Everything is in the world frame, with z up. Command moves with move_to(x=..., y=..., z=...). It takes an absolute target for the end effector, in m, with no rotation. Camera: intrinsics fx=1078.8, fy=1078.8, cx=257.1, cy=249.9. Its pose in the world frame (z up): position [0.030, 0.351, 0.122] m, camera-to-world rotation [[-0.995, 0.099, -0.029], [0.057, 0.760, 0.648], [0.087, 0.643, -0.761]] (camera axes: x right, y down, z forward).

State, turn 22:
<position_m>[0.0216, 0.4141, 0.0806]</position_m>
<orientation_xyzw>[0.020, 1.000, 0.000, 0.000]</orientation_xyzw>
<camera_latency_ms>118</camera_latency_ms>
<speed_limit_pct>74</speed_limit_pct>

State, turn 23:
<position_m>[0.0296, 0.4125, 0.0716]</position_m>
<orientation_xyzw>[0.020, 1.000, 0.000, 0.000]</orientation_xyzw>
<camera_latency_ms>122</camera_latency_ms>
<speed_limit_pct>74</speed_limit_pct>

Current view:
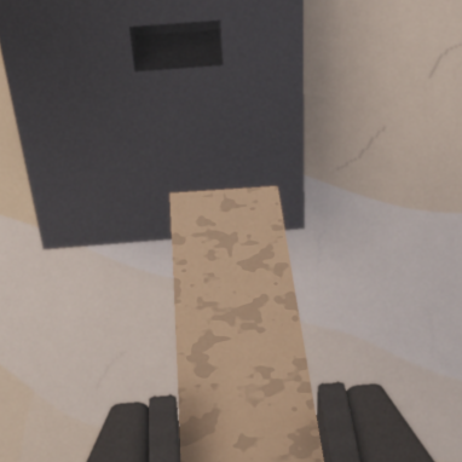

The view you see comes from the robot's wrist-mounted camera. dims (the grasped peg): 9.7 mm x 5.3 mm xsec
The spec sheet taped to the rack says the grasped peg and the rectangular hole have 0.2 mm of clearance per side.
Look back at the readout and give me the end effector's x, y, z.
[0.0296, 0.4125, 0.0716]
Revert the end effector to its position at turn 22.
move_to(x=0.0216, y=0.4141, z=0.0806)
